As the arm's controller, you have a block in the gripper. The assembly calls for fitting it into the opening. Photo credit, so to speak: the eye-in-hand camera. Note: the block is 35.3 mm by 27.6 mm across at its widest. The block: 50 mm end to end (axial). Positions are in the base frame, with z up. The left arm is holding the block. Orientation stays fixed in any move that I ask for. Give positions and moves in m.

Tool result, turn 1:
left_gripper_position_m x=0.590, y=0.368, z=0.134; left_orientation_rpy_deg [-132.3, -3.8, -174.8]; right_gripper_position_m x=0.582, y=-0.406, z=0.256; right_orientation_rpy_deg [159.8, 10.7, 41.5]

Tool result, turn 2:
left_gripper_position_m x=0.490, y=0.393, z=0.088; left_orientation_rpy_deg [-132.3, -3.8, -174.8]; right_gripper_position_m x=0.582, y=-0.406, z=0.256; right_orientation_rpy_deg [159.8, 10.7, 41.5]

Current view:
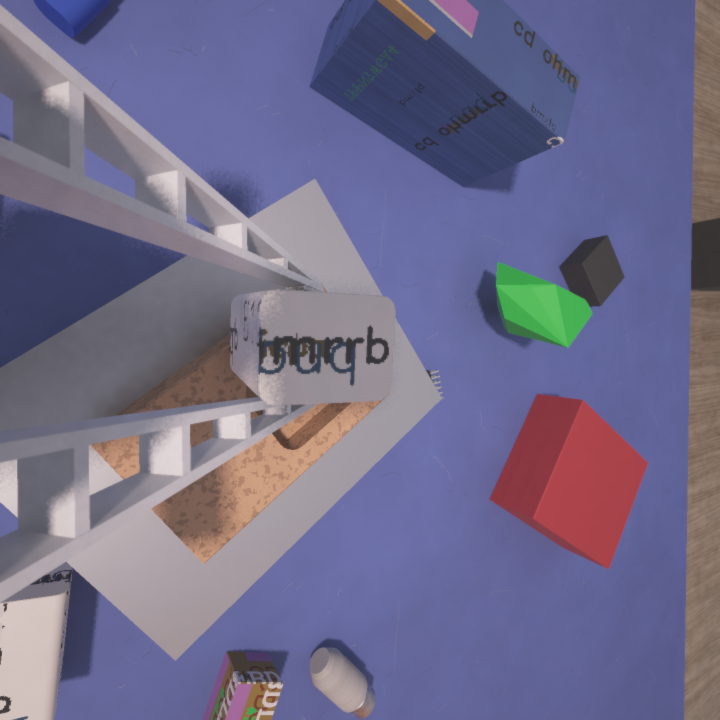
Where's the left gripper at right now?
x=0.490, y=0.393, z=0.088
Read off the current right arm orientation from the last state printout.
[159.8, 10.7, 41.5]
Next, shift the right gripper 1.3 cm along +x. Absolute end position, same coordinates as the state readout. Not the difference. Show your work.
Now at x=0.582, y=-0.406, z=0.256
Move by x=0.013, y=0.000, z=0.000
x: 0.582 + 0.013 = 0.595
y: -0.406 + 0.000 = -0.406
z: 0.256 + 0.000 = 0.256
Answer: x=0.595, y=-0.406, z=0.256
